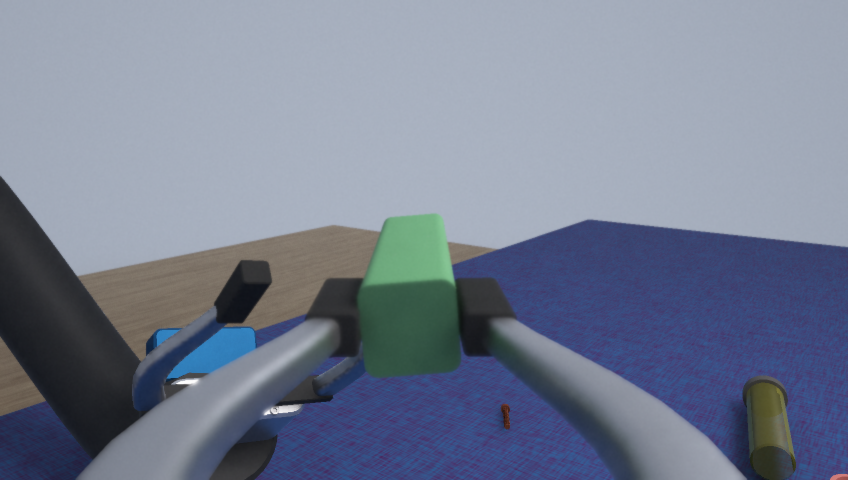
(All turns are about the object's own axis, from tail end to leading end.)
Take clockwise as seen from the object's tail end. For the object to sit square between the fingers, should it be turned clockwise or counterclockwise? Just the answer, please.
Clockwise
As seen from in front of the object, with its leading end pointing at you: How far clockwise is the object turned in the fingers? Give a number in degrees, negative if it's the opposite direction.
+5
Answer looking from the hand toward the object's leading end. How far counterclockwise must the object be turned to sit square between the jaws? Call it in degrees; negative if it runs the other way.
-5
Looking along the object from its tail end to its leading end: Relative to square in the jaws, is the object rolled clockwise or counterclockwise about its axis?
Counterclockwise
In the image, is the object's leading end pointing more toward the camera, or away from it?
Away
